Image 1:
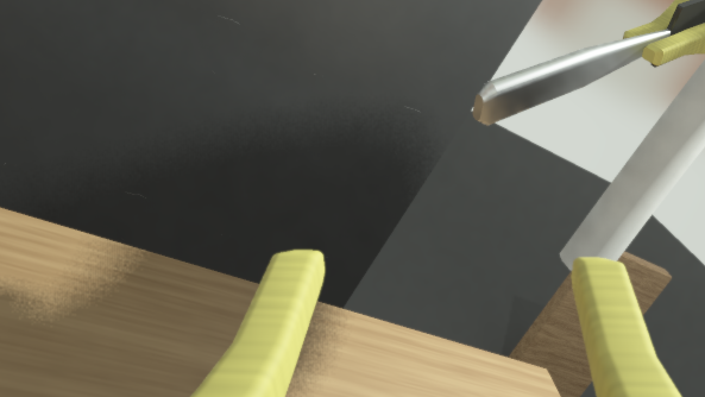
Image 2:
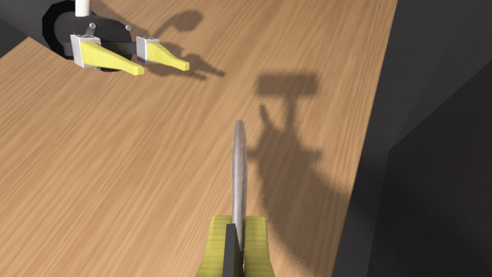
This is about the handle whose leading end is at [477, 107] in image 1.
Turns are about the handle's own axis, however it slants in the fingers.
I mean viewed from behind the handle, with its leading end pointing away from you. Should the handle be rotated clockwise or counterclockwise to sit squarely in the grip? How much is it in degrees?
7° clockwise

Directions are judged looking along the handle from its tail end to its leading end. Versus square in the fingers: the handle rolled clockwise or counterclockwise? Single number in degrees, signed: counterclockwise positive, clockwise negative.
7

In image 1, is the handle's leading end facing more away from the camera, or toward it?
Toward

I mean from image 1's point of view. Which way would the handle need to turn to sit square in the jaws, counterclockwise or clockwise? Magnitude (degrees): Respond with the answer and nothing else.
7° counterclockwise

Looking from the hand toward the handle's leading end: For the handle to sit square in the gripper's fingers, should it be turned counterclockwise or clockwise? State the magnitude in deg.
7° clockwise
